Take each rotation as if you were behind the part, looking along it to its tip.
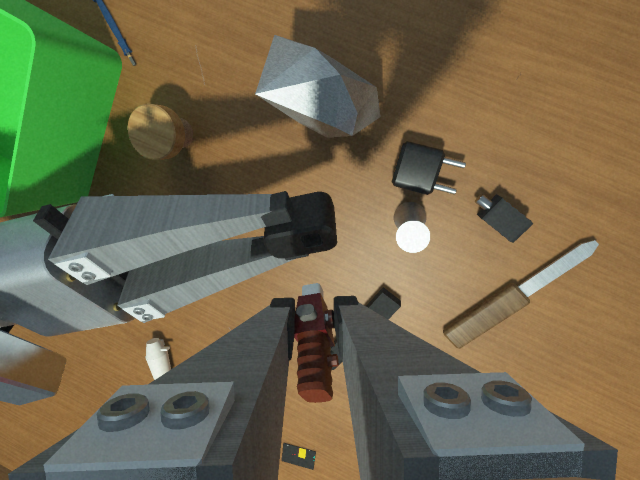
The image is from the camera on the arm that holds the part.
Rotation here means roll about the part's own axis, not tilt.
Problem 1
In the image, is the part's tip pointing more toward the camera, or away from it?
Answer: Away
